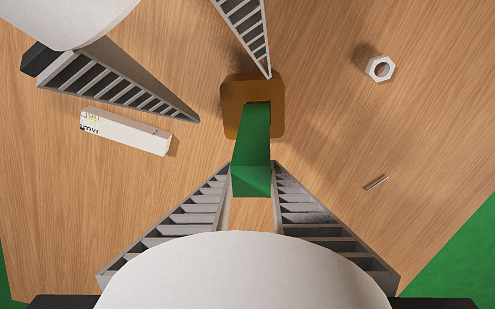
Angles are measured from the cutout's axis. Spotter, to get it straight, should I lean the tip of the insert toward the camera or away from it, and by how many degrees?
Away from the camera, 3°
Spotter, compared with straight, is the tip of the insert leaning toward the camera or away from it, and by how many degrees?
Toward the camera, 3°
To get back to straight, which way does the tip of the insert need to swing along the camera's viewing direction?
Away from the camera
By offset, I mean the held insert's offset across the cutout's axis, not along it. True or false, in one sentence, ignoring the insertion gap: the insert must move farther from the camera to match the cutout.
True, it must move farther from the camera.
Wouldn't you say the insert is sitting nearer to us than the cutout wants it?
Yes
